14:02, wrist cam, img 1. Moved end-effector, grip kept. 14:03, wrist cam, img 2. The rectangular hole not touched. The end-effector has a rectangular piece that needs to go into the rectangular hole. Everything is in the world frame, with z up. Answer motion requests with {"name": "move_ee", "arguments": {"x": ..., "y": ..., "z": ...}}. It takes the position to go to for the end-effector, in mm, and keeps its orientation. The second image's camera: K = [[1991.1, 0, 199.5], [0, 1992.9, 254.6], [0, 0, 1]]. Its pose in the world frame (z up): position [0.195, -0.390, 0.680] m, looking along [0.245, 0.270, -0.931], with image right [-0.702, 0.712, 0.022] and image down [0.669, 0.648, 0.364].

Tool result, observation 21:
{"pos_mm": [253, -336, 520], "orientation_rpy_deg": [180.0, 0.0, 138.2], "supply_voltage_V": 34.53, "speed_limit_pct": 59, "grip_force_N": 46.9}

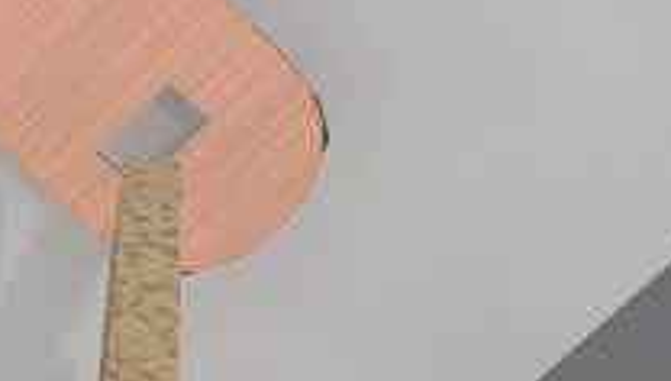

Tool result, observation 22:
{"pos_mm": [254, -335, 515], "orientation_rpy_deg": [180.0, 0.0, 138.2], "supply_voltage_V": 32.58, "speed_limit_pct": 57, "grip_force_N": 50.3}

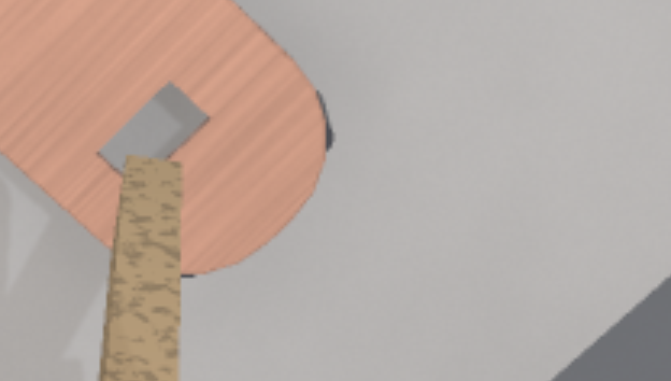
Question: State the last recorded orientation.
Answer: [180.0, 0.0, 138.2]

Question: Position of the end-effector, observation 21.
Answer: [253, -336, 520]

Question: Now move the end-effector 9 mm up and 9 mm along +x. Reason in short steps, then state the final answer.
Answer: Now at [254, -335, 515]
Move by [9, 0, 9]
x: 254 + 9 = 263
y: -335 + 0 = -335
z: 515 + 9 = 524
Answer: {"name": "move_ee", "arguments": {"x": 263, "y": -335, "z": 524}}
